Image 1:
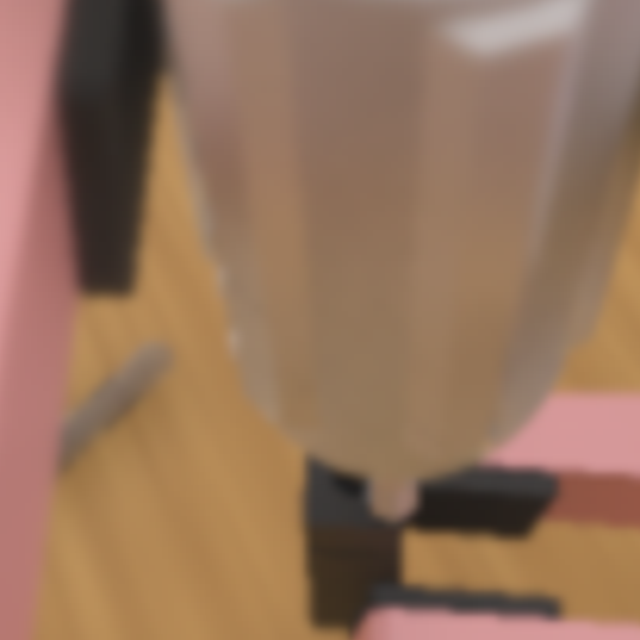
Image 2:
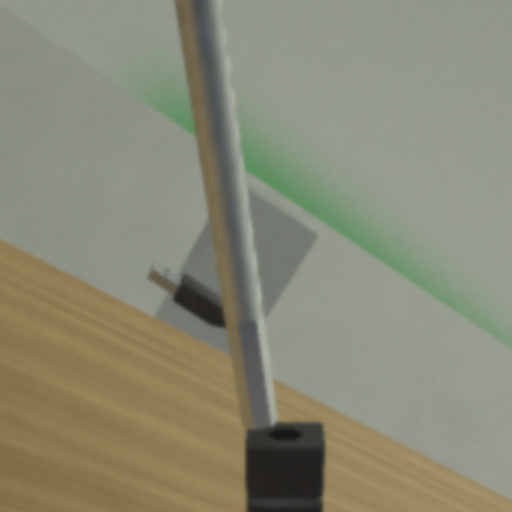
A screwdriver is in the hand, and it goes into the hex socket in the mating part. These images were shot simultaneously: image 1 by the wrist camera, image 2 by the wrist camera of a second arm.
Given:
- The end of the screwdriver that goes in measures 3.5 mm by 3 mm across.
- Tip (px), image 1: [392, 497]
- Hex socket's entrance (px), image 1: [354, 474]
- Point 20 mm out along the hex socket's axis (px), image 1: [353, 362]
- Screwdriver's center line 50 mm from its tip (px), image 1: [401, 282]
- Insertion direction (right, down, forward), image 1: [-0.01, 0.49, 0.87]
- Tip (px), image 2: [260, 425]
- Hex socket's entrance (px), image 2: [285, 434]
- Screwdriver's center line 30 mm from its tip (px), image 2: [204, 43]
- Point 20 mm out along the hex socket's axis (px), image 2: [287, 211]
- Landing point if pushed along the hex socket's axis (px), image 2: [260, 444]
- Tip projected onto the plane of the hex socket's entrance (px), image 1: [391, 507]
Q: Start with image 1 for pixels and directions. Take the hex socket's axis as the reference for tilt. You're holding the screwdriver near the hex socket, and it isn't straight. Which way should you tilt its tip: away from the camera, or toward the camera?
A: toward
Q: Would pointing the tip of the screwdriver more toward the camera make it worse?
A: No
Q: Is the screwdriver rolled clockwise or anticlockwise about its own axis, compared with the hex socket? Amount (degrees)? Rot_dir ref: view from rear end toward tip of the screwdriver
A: Can't tell exactly from this view: probably between 14° clockwise and 16° anticlockwise. I'd look again from closer, or from another side.
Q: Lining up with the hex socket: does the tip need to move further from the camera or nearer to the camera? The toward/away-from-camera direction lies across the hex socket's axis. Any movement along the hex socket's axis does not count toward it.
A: Further
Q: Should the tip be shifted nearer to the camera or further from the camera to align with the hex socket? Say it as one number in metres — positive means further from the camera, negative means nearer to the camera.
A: +0.0025
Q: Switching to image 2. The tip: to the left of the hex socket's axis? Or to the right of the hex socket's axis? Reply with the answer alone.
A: Left
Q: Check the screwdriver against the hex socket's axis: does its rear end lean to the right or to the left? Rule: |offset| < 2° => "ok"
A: Left
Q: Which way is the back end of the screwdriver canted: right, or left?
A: It's canted left.
